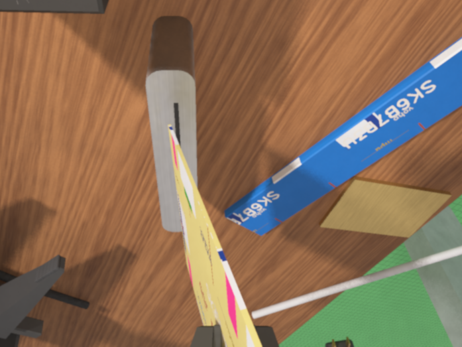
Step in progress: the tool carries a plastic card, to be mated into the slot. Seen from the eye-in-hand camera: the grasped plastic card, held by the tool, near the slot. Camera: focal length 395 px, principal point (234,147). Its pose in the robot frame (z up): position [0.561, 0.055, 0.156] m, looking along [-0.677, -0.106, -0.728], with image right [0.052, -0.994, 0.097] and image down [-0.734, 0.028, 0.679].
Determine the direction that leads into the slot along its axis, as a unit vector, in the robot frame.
[0.00, 0.00, -1.00]

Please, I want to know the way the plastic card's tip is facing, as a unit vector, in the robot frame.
[-0.29, 0.18, -0.94]

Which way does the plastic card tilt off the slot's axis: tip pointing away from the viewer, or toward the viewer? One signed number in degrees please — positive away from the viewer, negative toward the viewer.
+18

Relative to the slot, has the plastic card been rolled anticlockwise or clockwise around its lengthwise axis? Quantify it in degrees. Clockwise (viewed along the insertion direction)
3° anticlockwise

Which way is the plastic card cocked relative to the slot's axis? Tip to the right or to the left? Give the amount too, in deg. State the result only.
10° left

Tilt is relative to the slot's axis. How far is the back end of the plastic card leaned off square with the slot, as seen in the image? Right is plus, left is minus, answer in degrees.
10°

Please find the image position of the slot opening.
(179,165)

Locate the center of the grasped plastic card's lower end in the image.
(179,200)

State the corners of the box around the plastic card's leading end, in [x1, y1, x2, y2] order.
[168, 128, 188, 261]

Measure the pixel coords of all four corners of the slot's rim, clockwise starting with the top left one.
(173,105), (178,105), (184,211), (180,211)

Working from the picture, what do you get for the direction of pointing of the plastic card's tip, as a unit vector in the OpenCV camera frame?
[-0.29, -0.42, 0.86]

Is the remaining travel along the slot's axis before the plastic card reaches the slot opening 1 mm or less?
No

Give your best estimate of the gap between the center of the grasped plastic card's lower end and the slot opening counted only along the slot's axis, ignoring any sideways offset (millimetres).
16.2

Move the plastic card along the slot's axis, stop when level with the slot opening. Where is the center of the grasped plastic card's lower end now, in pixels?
(179,165)
